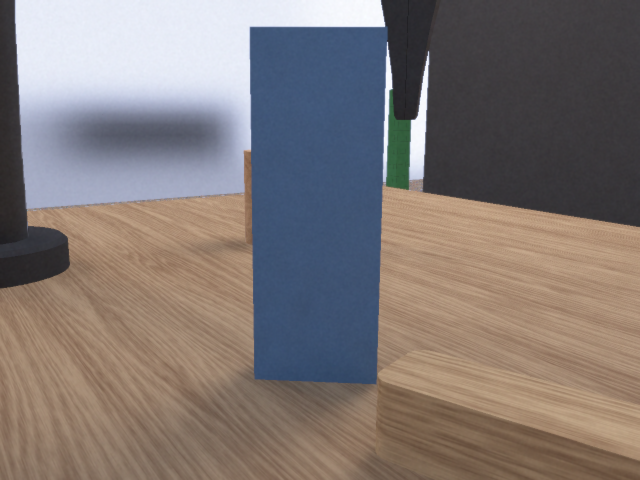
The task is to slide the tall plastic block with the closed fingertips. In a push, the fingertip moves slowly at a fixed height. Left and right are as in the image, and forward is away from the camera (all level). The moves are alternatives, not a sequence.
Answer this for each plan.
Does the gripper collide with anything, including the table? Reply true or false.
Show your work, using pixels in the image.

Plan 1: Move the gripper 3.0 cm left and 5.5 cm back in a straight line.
Path of the gripper's tip: (406, 119) to (340, 121)
Height above the table: 9.4 cm to 9.4 cm
After 4.4 cm, a finger hits the tall plastic block at (386, 33).
Answer: true

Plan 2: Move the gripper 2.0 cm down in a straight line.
Path of the gripper's tip: (406, 119) to (404, 166)
Height above the table: 9.4 cm to 7.4 cm
Nothing is in the way.
Answer: false
